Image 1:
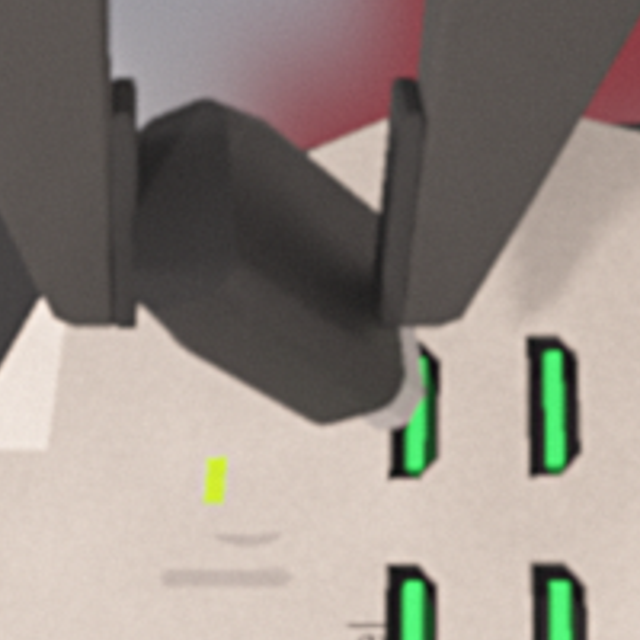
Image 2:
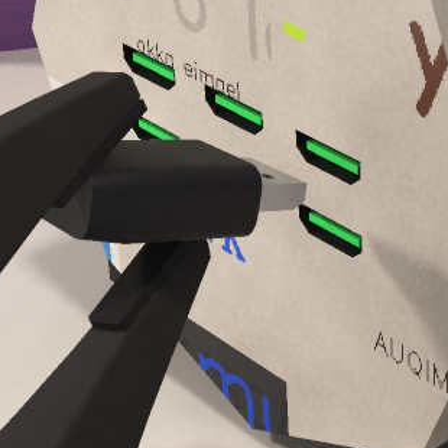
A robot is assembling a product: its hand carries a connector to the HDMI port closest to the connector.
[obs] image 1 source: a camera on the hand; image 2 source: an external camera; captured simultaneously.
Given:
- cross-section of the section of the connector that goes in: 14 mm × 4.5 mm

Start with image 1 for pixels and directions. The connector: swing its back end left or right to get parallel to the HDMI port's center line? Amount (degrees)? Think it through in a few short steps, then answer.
Tip at (395, 351)
30 mm back along its center line: (209, 222)
If it were straight, that would be at (328, 163)
The difference has a component of 132.3 px left
At about 13.58 px/mm, that's 132.3 / 13.58 = 9.7 mm
Its back end leans asin(9.7 / 30) = 19° that way, so its tip points right
Answer: 19° right

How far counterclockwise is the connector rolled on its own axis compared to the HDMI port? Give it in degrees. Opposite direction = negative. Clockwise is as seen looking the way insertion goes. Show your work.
Across its tip, its midline runs from (373, 357) to (418, 344)
Matched to the HDMI port, that would run from (373, 355) to (419, 346)
So it's rolled about 6° counterclockwise
Answer: 6
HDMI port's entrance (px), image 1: (415, 408)
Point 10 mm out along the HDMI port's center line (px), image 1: (397, 359)
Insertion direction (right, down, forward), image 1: [0.28, 0.52, 0.81]
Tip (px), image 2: (276, 185)
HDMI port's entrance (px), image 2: (327, 159)
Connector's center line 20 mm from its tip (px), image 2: (154, 189)
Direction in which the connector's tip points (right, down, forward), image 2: [0.70, 0.02, 0.71]
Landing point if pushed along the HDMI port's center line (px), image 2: (331, 160)
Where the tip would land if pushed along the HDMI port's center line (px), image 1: (414, 401)
